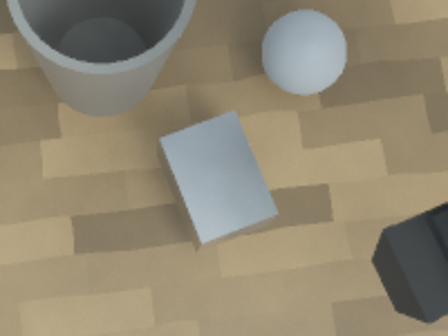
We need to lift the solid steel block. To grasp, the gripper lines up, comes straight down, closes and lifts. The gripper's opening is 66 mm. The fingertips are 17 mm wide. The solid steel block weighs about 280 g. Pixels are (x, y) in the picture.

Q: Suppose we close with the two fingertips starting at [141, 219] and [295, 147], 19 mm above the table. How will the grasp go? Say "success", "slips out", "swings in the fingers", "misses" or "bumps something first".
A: success
